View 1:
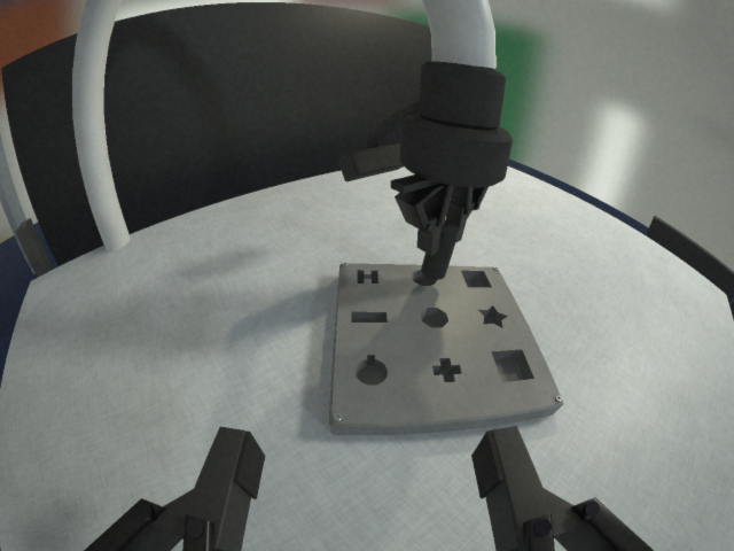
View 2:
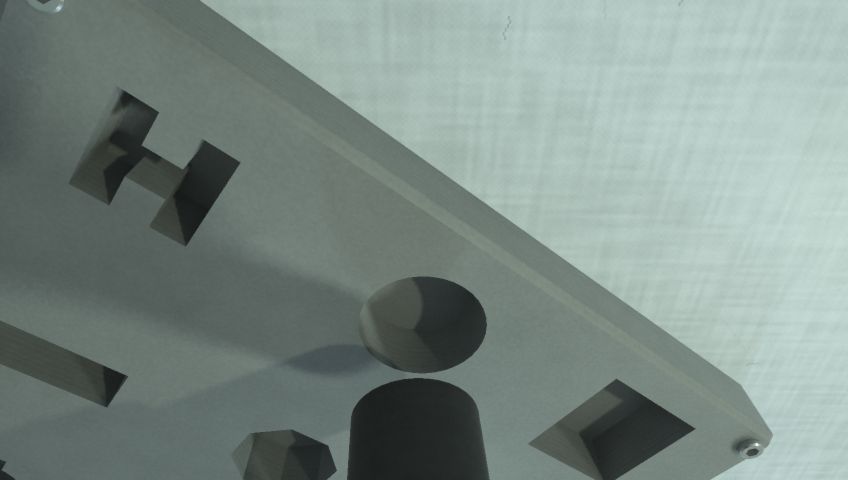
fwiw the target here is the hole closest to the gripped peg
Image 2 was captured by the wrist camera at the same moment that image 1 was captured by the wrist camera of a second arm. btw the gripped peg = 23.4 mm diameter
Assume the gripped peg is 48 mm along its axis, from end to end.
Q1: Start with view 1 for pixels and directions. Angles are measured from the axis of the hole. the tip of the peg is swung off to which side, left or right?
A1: left

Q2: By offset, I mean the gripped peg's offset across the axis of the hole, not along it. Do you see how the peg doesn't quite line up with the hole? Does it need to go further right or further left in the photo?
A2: It needs to go further left.

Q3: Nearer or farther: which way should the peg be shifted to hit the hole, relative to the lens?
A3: Farther

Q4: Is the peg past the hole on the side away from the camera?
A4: No

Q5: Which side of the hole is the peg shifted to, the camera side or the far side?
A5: The camera side, 6.8 mm.
